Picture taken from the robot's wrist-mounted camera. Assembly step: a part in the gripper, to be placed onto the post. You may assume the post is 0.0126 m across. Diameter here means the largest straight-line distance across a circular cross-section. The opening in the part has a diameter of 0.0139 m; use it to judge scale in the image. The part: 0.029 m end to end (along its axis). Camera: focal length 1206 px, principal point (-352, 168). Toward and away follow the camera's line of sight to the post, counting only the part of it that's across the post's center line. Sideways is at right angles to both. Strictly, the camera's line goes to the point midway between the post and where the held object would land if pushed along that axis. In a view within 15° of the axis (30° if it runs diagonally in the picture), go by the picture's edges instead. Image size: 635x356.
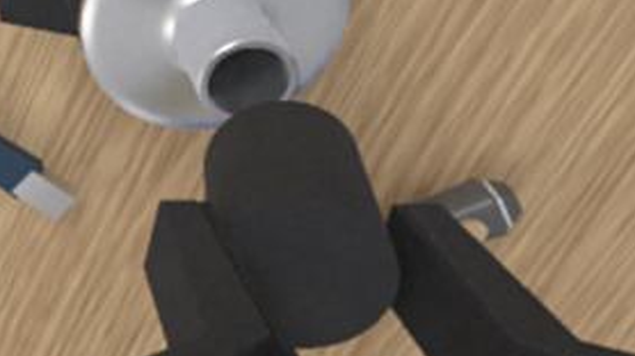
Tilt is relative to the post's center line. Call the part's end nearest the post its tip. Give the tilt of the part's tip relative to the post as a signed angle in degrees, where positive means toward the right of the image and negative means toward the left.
+6°
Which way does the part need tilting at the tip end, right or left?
Left
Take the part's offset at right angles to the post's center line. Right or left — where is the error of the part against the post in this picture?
Left
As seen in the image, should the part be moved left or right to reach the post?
Right
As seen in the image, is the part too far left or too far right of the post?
Too far left
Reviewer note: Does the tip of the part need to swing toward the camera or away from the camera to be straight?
The tip needs to swing 10° toward the camera.
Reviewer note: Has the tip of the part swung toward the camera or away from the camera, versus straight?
The tip has swung 10° away from the camera.
